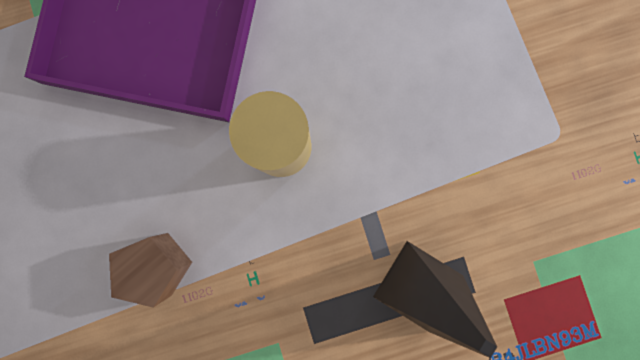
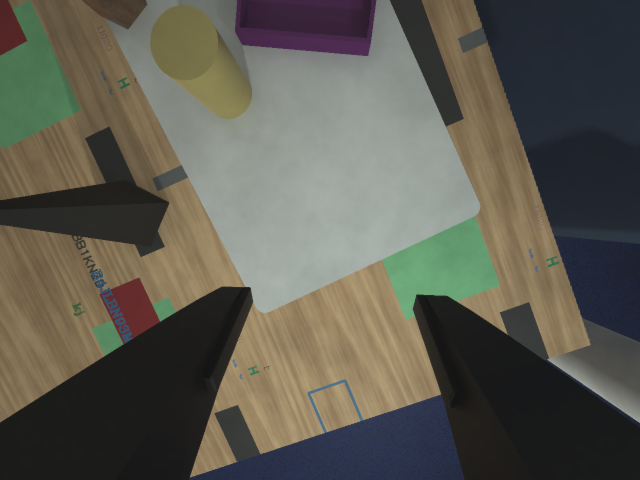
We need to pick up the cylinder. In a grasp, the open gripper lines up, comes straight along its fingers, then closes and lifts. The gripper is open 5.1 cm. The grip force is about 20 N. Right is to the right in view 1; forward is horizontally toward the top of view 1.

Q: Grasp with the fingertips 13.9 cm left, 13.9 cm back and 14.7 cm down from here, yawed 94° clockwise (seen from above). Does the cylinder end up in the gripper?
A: No.
